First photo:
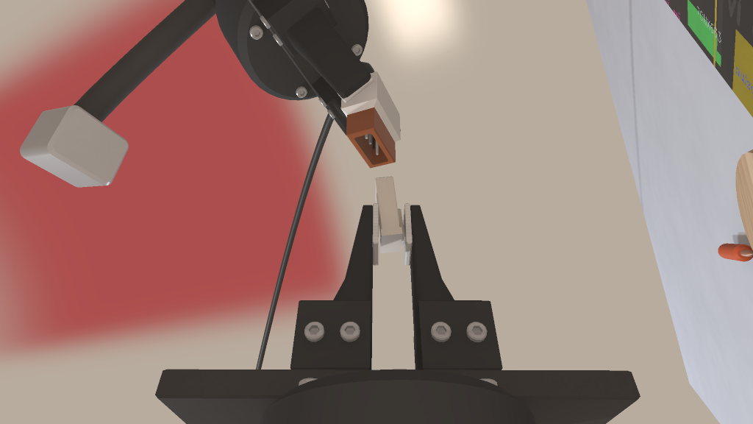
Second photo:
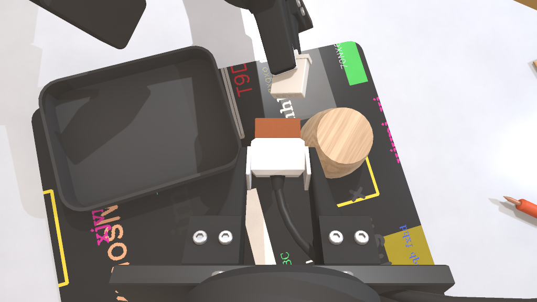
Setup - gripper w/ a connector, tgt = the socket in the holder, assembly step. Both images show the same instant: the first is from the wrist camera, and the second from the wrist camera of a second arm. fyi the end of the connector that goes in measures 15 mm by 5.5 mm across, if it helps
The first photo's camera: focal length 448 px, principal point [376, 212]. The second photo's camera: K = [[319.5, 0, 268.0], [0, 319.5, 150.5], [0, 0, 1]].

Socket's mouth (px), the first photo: [372, 150]
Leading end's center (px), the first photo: [383, 187]
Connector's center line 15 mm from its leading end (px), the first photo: [389, 232]
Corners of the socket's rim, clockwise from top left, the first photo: [353, 138], [371, 133], [389, 161], [372, 165]
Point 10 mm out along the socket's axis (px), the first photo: [371, 175]
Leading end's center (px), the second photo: [287, 96]
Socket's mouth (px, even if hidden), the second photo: [277, 120]
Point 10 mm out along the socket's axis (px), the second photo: [277, 98]
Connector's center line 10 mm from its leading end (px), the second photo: [290, 75]
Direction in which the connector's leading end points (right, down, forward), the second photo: [-0.15, 0.96, -0.24]
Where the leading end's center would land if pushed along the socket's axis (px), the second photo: [287, 122]
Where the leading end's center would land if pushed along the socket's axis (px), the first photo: [383, 156]
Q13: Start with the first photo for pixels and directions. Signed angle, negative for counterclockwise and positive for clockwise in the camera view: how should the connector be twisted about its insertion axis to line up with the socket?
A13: -22°
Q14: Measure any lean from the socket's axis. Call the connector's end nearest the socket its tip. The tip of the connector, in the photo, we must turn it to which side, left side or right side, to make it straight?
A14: right
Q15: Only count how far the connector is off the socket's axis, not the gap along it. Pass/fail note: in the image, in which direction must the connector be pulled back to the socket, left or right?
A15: Left
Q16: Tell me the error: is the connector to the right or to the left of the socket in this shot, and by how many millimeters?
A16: To the right, 3.7 millimeters
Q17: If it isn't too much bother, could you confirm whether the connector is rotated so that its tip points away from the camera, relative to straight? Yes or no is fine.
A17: No
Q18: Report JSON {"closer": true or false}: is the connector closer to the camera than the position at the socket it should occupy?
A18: {"closer": false}
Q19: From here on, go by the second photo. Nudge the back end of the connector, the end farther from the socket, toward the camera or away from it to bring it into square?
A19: Toward the camera
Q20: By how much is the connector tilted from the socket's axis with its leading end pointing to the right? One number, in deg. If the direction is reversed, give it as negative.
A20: -9
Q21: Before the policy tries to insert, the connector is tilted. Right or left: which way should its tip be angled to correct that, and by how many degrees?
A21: Right, 9 degrees
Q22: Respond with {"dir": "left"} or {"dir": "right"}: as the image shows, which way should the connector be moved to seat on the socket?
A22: {"dir": "left"}
